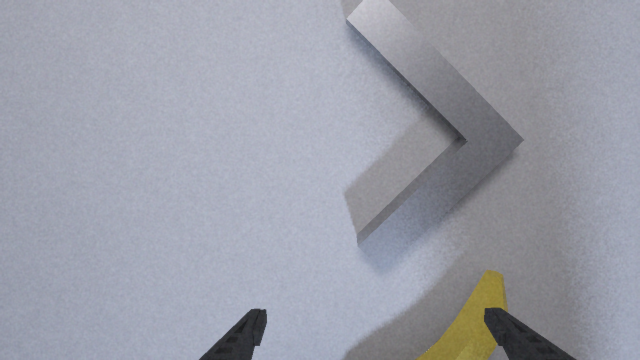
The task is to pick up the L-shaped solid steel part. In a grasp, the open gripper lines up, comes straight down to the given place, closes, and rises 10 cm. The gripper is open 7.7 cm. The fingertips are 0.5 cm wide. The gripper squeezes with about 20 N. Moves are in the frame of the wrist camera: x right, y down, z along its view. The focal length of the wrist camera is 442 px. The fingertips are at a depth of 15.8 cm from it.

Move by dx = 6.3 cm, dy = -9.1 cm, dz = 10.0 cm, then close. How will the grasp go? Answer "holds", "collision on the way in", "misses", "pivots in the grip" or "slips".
pivots in the grip

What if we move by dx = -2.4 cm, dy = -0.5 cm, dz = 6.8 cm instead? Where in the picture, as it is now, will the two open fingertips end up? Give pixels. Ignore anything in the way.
[236, 265] and [386, 264]

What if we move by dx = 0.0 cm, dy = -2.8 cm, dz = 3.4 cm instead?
[276, 227] and [454, 224]

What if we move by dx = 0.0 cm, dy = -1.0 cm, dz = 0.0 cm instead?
[267, 288] and [483, 286]

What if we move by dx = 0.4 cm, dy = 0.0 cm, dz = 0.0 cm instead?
[277, 315] and [494, 314]

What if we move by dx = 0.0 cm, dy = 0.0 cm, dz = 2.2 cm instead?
[273, 298] and [463, 297]

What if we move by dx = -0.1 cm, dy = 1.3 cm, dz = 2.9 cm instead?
[273, 325] and [456, 325]

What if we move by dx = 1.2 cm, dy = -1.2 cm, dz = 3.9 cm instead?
[303, 261] and [477, 259]

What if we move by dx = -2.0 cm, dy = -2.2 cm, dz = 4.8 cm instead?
[237, 237] and [402, 235]
